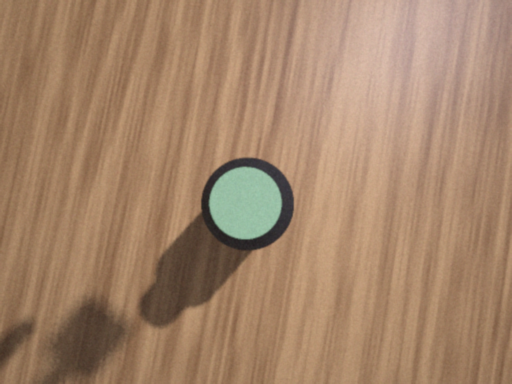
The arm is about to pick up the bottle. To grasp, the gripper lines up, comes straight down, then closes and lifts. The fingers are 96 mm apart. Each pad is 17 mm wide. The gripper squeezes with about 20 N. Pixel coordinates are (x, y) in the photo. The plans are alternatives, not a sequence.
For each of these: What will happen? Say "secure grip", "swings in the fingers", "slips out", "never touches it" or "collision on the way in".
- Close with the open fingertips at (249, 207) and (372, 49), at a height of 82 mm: collision on the way in
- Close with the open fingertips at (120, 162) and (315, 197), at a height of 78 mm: secure grip
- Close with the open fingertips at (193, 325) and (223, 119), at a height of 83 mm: slips out
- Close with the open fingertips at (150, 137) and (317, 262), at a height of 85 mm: secure grip
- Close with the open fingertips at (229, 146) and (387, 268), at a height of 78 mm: slips out
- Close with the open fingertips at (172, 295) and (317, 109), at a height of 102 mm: secure grip
